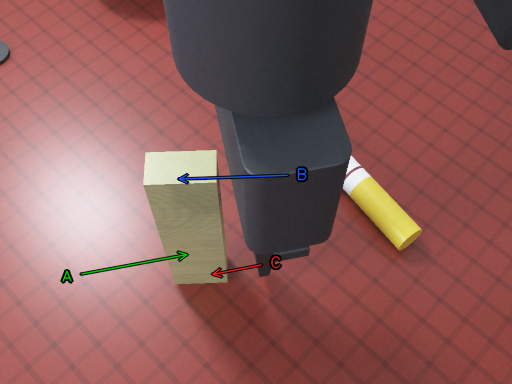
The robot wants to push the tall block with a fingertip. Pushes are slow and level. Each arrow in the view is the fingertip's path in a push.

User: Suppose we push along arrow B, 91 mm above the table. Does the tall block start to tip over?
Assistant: Yes.
